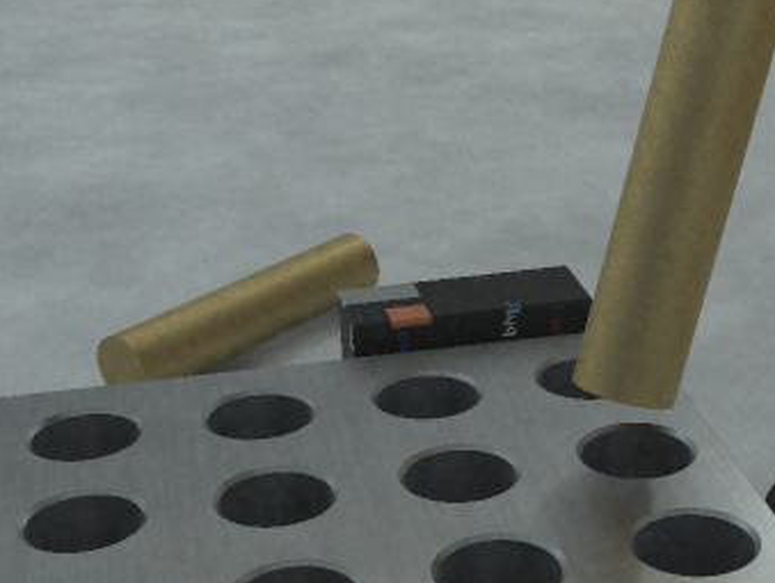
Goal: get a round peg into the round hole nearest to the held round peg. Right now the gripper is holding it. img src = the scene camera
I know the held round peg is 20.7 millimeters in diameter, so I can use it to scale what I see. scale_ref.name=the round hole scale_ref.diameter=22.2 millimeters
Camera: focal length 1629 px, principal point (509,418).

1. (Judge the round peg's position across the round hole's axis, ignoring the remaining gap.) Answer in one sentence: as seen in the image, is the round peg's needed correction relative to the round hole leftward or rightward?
Its needed correction is rightward.
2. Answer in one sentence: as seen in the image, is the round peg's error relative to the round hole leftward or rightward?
Its error is leftward.
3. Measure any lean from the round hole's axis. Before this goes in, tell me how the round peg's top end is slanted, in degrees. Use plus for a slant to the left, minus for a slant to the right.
-14°
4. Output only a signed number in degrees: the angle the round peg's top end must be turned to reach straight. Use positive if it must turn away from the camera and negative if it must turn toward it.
-13
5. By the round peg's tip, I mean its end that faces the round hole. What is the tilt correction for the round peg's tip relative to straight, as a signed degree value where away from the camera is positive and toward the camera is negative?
+13°
